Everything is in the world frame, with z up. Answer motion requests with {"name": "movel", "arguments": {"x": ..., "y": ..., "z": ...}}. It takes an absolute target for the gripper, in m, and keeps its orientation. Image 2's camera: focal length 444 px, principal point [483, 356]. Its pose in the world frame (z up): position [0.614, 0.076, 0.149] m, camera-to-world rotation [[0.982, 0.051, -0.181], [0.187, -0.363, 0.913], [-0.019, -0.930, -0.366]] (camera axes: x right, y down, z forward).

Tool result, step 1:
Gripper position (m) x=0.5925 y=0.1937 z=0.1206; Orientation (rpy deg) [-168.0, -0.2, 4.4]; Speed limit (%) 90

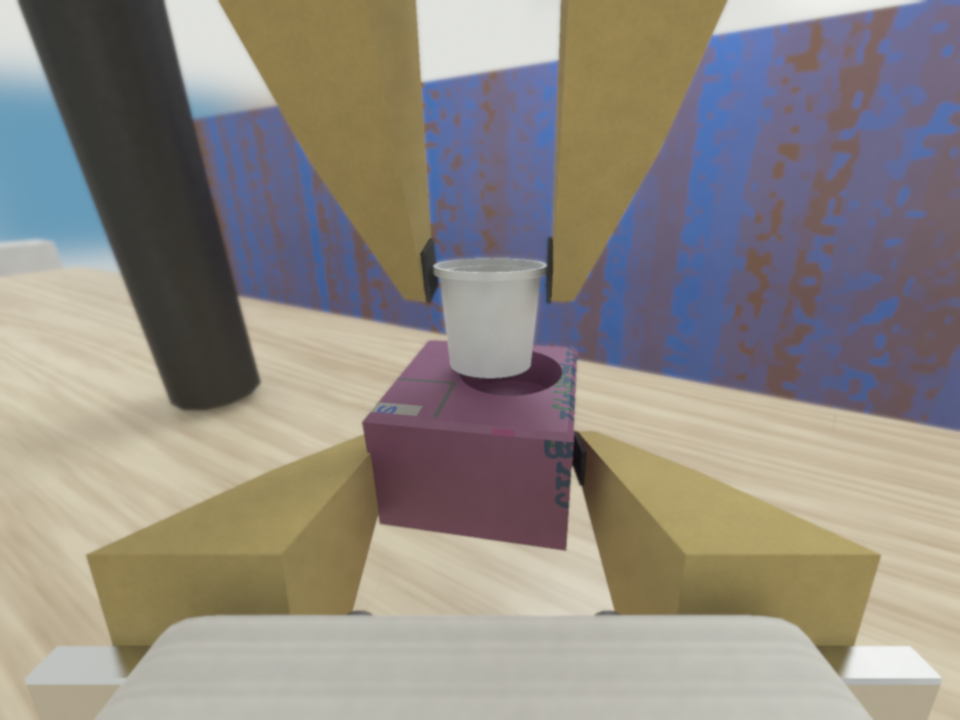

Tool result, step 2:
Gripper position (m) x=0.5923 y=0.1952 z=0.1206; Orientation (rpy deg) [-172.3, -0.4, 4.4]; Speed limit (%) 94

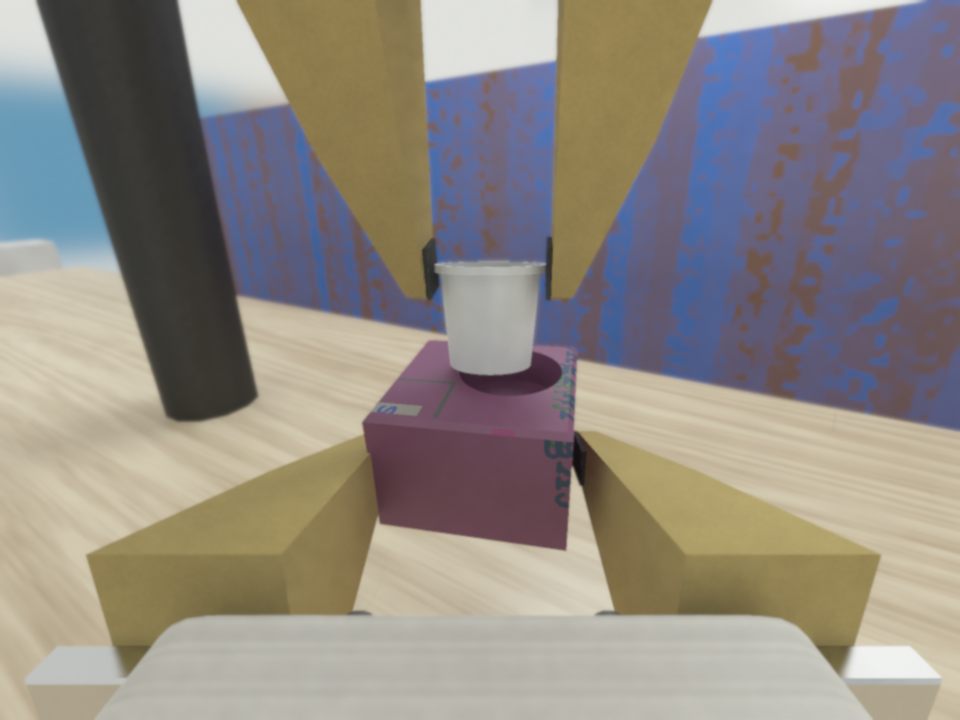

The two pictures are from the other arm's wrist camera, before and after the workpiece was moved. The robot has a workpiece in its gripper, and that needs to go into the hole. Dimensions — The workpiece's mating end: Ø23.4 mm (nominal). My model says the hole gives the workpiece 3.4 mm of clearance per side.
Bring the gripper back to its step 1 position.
{"name": "movel", "arguments": {"x": 0.5925, "y": 0.1937, "z": 0.1206}}

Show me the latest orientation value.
[-172.3, -0.4, 4.4]
